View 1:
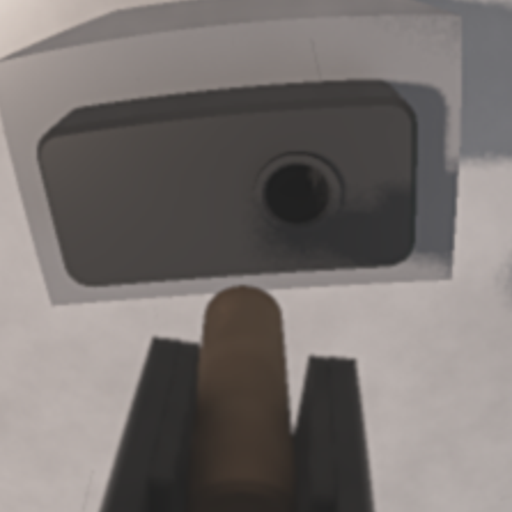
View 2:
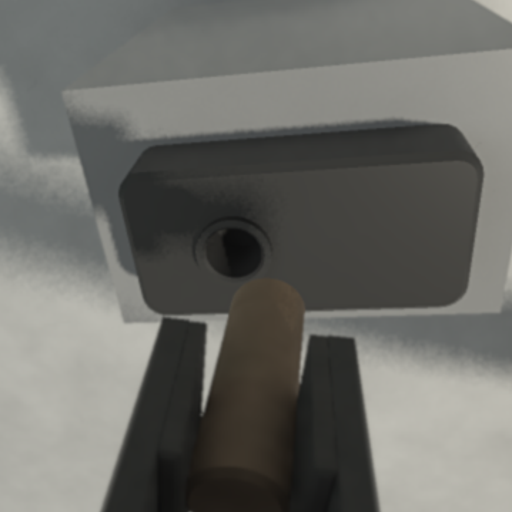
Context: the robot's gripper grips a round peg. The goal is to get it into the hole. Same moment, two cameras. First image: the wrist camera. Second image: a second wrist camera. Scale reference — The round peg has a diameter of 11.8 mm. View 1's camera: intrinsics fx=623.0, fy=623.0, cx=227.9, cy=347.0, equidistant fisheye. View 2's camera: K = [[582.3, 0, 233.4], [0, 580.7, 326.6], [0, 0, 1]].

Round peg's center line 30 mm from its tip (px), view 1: (241, 461)
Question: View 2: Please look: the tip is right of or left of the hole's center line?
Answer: Right
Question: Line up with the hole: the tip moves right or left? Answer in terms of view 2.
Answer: Left
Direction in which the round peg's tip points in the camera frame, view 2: [0.14, -0.59, 0.80]
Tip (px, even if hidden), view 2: (268, 306)
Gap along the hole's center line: 30.2 mm
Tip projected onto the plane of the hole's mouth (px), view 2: (277, 224)
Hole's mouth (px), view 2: (233, 255)
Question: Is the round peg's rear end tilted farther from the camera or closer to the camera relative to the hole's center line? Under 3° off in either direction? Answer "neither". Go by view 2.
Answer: neither
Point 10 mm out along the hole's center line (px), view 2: (227, 279)
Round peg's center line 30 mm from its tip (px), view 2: (245, 446)
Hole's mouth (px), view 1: (297, 195)
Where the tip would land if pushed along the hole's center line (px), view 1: (248, 231)
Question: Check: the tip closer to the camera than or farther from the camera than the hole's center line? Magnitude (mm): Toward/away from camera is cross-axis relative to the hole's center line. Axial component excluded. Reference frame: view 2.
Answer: Closer, 8.8 mm
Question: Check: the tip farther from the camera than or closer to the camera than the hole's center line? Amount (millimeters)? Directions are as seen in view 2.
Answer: Closer, 8.8 mm
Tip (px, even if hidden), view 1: (243, 316)
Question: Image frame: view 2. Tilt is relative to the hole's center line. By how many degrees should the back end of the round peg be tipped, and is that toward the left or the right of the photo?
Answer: 1.8°, toward the right.
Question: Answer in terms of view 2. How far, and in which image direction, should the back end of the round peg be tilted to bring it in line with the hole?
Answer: 1.8° to the right
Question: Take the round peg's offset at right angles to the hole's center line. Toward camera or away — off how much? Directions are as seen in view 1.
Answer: 7.3 mm away from the camera.
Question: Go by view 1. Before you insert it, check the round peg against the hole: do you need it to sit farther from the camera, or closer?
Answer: Closer
